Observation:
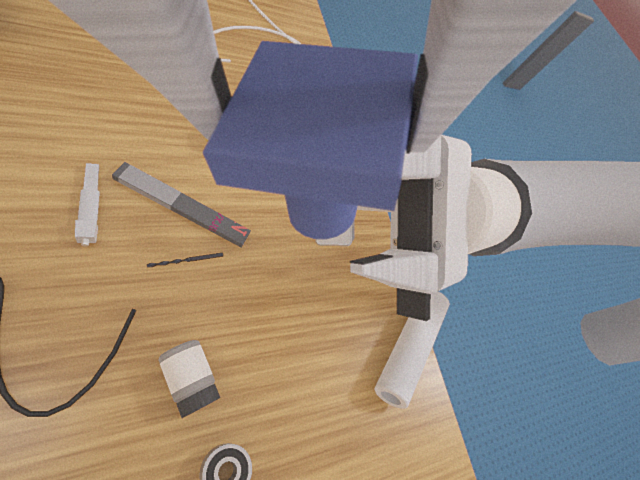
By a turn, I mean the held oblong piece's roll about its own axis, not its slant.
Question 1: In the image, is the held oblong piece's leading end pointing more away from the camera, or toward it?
away
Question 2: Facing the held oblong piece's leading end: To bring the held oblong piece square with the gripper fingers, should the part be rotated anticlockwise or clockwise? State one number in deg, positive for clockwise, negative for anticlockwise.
10
